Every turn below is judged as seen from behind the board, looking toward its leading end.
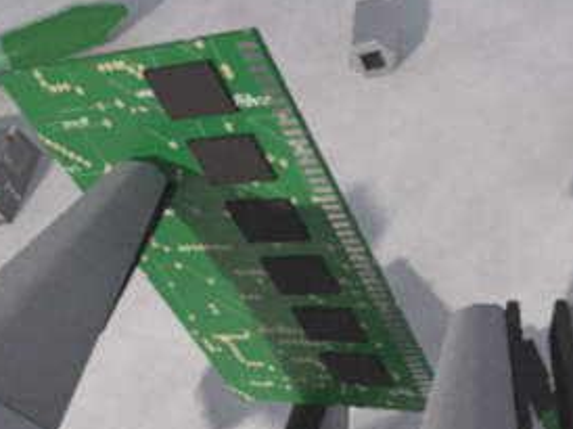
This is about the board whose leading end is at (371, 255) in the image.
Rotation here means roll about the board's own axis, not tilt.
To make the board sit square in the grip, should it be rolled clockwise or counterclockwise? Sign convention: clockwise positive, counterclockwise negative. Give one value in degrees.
11
